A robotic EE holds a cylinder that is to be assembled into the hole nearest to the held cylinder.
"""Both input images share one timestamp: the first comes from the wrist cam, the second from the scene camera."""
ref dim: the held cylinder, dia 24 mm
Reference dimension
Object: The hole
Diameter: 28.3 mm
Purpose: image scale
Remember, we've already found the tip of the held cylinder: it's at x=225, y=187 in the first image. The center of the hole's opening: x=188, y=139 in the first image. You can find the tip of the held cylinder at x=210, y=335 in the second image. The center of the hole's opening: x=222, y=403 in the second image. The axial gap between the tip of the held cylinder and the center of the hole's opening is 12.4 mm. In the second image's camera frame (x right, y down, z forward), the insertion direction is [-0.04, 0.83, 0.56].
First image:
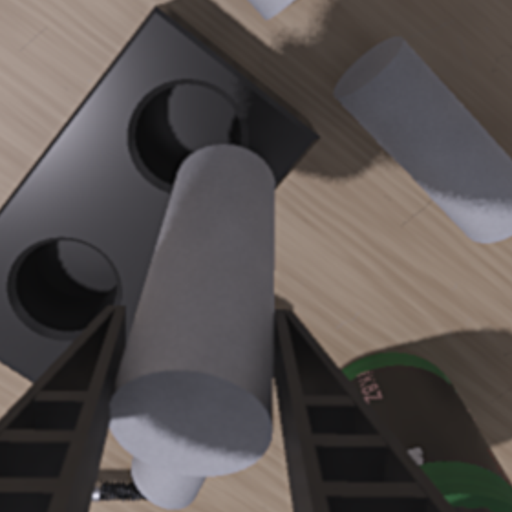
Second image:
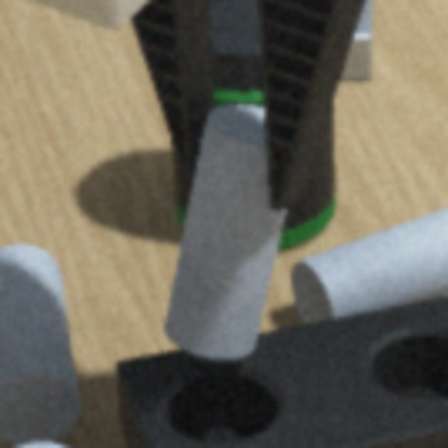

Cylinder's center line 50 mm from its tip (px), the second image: x=247, y=161
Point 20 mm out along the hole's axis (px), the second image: x=218, y=340
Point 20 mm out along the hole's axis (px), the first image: x=183, y=162

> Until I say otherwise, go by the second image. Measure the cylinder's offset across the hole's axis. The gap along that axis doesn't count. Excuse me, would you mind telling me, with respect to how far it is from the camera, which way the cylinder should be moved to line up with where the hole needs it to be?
Nearer the camera

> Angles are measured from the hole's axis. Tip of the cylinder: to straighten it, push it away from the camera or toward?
Away

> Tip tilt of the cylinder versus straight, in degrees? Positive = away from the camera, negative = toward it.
-8°
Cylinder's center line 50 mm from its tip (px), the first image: x=198, y=367
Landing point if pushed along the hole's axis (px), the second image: x=212, y=373
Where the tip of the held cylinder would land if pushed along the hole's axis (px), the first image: x=225, y=170
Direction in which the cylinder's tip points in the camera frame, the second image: [-0.25, 0.88, 0.41]

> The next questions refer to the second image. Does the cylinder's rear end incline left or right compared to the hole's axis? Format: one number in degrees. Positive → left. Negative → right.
-14

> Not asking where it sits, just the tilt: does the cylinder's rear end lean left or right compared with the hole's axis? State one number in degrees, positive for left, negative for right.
-14
